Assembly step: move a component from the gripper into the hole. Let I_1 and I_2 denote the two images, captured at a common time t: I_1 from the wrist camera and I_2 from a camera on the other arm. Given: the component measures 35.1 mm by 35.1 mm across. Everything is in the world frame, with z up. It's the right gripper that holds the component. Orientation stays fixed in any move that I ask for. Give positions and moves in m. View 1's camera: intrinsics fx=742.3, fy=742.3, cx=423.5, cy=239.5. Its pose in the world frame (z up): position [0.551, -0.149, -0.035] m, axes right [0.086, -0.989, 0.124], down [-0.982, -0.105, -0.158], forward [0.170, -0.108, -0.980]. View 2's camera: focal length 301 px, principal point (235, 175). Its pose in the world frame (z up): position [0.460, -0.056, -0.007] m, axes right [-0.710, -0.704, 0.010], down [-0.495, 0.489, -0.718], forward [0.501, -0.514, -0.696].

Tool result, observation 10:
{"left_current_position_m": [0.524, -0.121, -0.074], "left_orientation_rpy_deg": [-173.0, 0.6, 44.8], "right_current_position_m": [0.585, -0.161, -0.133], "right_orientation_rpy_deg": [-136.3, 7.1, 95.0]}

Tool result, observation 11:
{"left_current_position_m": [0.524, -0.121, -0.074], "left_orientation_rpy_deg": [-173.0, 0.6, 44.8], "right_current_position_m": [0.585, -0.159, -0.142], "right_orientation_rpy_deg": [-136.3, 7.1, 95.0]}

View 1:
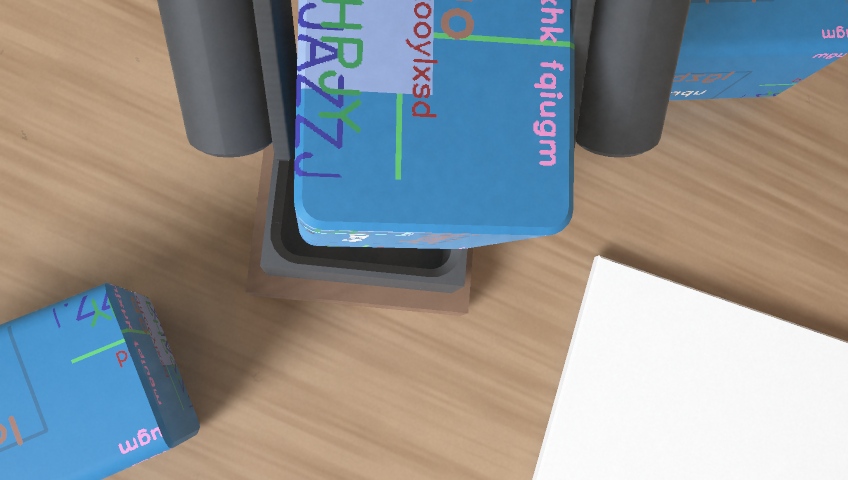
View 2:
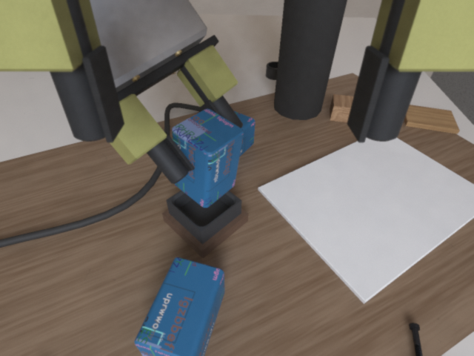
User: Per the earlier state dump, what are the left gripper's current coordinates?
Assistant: [0.524, -0.121, -0.074]

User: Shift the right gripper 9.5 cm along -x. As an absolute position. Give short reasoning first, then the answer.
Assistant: Now at [0.585, -0.159, -0.142]
Move by [-0.095, 0.000, 0.000]
x: 0.585 - 0.095 = 0.490
y: -0.159 + 0.000 = -0.159
z: -0.142 + 0.000 = -0.142
=> [0.490, -0.159, -0.142]
